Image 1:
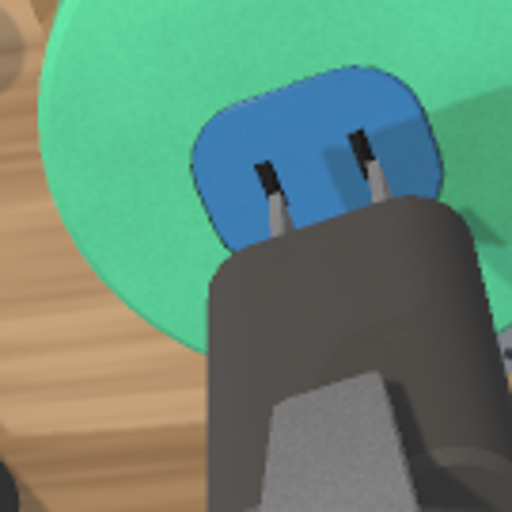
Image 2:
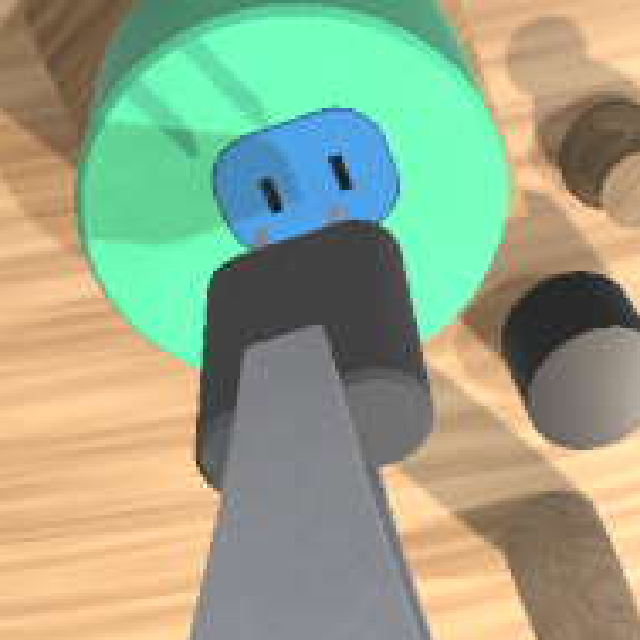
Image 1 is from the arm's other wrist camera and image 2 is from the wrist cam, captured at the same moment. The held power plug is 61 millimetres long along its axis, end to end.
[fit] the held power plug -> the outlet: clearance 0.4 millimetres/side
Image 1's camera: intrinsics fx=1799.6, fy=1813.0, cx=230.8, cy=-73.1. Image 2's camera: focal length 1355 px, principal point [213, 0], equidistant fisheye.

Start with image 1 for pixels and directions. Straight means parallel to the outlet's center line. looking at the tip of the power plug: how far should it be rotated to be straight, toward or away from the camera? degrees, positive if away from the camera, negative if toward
+3°
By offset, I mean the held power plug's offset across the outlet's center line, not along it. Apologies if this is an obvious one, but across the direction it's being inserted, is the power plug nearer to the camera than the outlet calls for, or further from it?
nearer
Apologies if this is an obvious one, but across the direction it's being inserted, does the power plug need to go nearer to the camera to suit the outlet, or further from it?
further
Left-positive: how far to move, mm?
1 mm
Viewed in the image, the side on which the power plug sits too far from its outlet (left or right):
Right
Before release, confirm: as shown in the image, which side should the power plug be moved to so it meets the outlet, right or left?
Left
